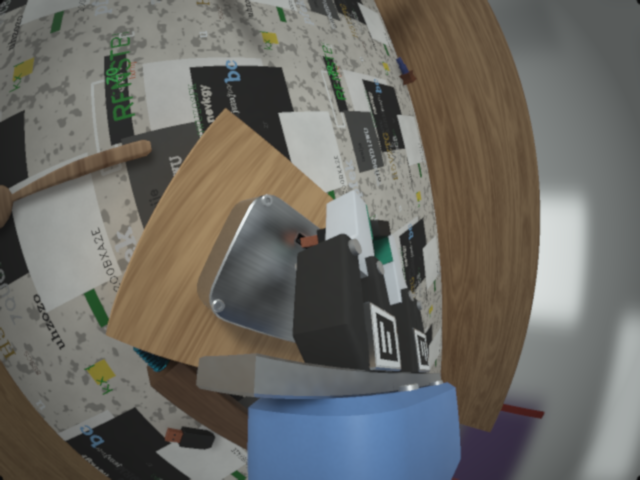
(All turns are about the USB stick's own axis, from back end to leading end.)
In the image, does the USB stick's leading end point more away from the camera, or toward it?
Away

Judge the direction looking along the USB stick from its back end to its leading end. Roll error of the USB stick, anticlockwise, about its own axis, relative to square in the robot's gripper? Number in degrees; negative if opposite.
30

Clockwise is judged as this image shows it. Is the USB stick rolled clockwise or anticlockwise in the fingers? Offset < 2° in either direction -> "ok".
Anticlockwise

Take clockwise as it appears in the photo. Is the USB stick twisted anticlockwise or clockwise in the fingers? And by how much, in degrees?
Anticlockwise, 30°
